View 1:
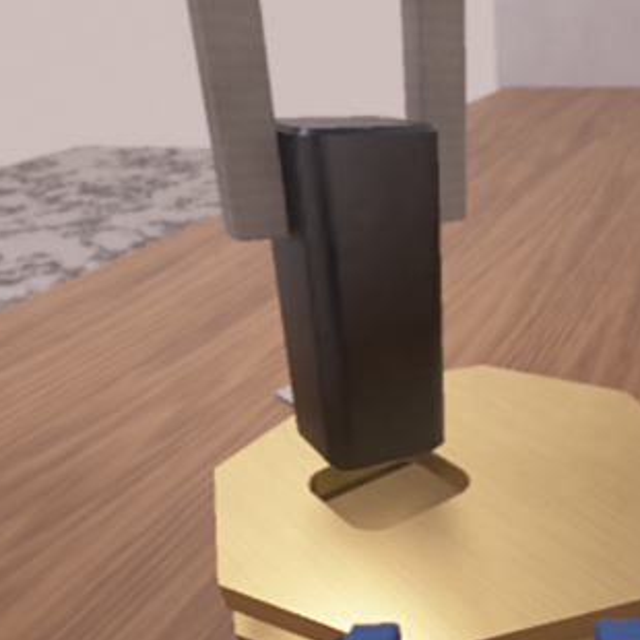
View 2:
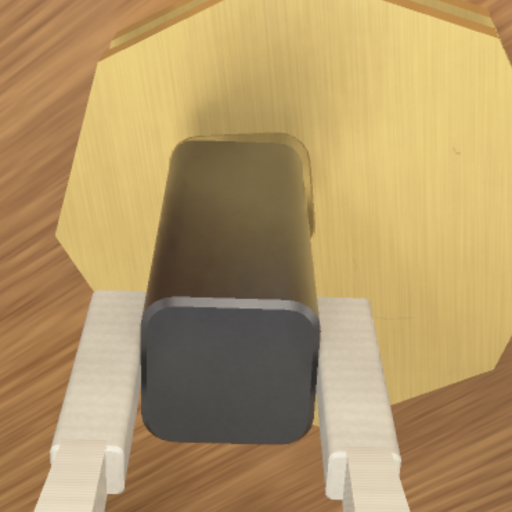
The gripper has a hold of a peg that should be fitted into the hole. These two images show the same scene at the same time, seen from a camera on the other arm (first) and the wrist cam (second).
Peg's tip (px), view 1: (370, 438)
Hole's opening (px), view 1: (388, 481)
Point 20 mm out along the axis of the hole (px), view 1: (377, 401)
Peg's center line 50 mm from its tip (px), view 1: (351, 195)
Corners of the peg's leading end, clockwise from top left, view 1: (296, 430), (396, 407), (448, 446), (339, 474)
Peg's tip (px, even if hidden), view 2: (235, 199)
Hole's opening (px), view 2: (243, 197)
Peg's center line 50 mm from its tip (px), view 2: (230, 333)
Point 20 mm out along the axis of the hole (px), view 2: (233, 244)
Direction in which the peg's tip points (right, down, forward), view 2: [-0.01, -0.42, 0.91]
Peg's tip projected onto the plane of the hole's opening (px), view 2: (239, 179)
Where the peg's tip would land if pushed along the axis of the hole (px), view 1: (376, 473)
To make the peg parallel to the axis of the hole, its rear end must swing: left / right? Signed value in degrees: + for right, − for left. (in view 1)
-4
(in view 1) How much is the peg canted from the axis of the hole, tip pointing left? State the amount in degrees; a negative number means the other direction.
4
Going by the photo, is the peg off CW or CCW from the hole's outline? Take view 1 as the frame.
It's off 8° CW.
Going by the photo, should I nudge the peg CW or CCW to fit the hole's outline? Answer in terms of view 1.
Nudge it 8° CCW.
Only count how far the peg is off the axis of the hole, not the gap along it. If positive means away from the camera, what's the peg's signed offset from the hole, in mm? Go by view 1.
+4 mm
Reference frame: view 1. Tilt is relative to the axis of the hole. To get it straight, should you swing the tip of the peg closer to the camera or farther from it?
farther
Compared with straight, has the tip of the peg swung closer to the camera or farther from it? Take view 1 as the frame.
closer
